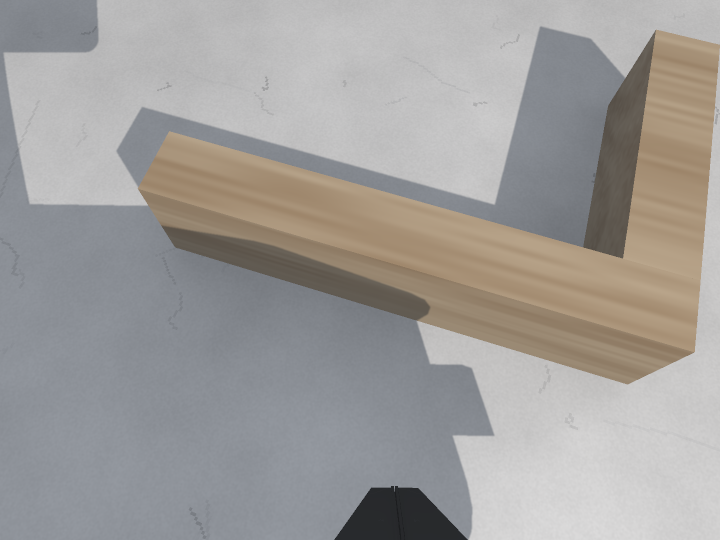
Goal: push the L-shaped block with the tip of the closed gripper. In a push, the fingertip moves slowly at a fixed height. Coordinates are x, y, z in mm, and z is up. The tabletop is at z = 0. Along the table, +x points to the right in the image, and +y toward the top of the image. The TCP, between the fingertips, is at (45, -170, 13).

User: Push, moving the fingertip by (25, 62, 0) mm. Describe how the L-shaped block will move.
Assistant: It slides along with almost no turn.

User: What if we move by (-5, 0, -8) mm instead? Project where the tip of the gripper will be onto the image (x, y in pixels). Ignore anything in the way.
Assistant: (371, 497)
